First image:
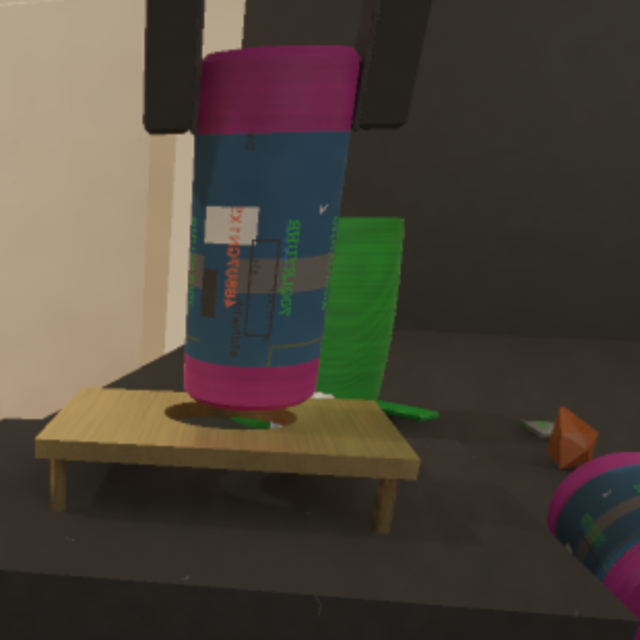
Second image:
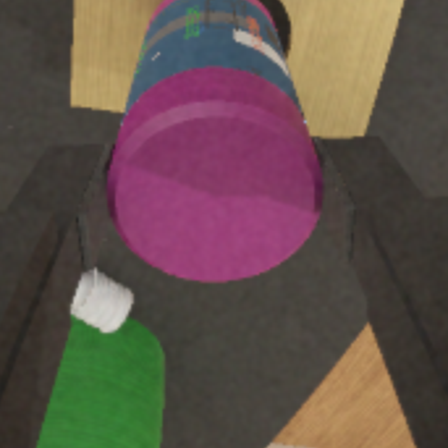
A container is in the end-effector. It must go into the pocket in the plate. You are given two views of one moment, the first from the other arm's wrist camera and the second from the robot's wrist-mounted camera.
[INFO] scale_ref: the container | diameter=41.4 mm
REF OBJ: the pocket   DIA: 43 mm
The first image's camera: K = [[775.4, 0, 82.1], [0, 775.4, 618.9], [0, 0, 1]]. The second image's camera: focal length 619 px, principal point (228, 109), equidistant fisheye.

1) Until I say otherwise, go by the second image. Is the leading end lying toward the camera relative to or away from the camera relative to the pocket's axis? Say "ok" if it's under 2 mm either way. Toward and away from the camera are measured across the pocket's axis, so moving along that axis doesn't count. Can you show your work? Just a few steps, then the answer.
The second image: leading end at (210, 43), pocket at (226, 37)
The first image: leading end at (247, 393), pocket at (229, 414)
Let g be the gap along the axis, d the offset away from the second image's camera, and s the offset to the right in the second image
s ≈ -5.0 mm
In the second image it looks 1.9 mm out along the axis: 0.4 g + 0.92 d + 0.03 s = 1.9
In the first image it looks 6.5 mm out along the axis: 0.98 g + 0.21 d - 0.03 s = 6.5
Solving: g = 6.6 mm, d = -0.6 mm
So: ok
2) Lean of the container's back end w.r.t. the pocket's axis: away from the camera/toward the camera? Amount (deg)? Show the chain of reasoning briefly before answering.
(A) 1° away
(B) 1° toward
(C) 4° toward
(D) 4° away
If it were straight, the container would be seen about 24° from end-on
It's seen about 20° from end-on
Its back end leans 24 - 20 = 4° toward the camera, so its leading end points away from the camera
So: C
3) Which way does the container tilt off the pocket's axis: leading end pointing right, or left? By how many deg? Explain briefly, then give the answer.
Leading end at (210, 43)
50 mm back along its center line: (212, 114)
If it were straight, that would be at (206, 128)
The difference has a component of 5.7 px right
At about 4.13 px/mm, that's 5.7 / 4.13 = 1.4 mm
Its back end leans asin(1.4 / 50) = 2° that way, so its leading end points left
So: Left, 2°
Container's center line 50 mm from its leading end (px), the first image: (263, 218)
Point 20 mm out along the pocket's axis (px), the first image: (236, 349)
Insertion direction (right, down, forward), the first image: [-0.01, 0.89, 0.46]
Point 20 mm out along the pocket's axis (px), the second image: (226, 64)
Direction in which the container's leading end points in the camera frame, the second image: [-0.04, -0.44, 0.90]
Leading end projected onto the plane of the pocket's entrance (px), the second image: (211, 35)
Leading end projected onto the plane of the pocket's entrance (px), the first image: (245, 414)
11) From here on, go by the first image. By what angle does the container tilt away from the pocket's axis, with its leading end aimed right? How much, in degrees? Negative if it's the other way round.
1
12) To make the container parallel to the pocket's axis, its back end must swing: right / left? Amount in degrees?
Right, 1°
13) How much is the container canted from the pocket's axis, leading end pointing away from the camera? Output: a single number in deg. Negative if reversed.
5
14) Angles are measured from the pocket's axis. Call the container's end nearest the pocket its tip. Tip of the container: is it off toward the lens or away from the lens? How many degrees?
Away from the lens, 5°
